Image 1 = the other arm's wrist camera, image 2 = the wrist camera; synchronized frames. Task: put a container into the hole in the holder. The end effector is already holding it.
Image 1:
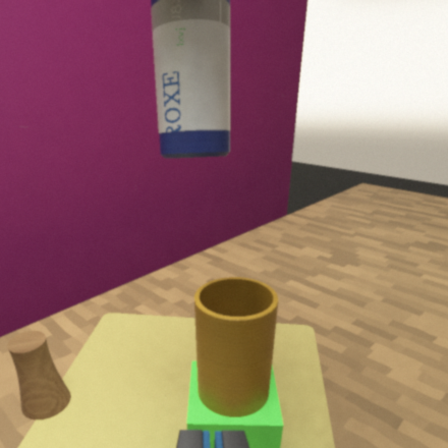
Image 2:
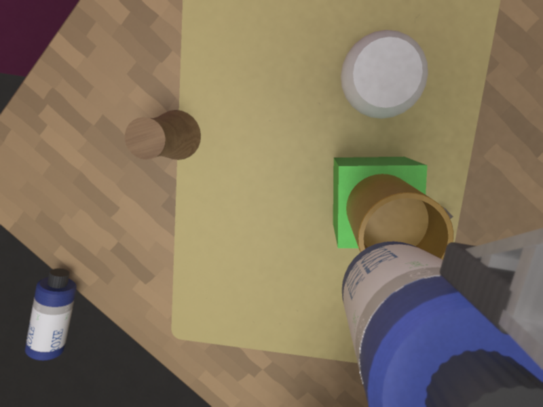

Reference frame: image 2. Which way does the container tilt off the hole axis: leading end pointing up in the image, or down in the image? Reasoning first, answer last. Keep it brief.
Leading end at (391, 290)
50 mm back along its center line: (434, 344)
If it were straight, that would be at (436, 385)
The difference has a component of 38.3 px up in the image
At about 4.16 px/mm, that's 38.3 / 4.16 = 9.2 mm
Its tail end leans asin(9.2 / 50) = 11° that way, so its leading end points down in the image
=> down
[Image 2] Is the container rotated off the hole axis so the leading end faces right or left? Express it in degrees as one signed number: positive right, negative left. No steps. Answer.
+1
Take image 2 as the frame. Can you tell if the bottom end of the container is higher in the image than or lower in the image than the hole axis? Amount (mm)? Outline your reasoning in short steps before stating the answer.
Leading end at (391, 290), hole at (405, 238)
Gap along the axis ≈ 76.8 mm
Pushed straight in, it lands at (363, 230)
Its miss has a component of 7.2 px up in the image
Scale that way ≈ 1.83 px/mm
Offset = 7.2 / 1.83 = 3.9 mm
=> 3.9 mm higher
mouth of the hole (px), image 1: (235, 296)
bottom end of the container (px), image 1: (195, 157)
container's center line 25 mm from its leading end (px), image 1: (193, 99)
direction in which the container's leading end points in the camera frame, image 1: [0.04, 0.93, 0.37]
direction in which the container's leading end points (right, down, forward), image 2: [0.11, -0.02, 0.99]
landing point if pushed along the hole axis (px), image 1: (199, 292)
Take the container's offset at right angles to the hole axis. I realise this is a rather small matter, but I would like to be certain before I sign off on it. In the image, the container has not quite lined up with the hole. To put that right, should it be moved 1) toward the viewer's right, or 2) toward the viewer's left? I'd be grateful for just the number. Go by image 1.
1
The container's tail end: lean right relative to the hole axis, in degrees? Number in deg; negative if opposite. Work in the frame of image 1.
-1
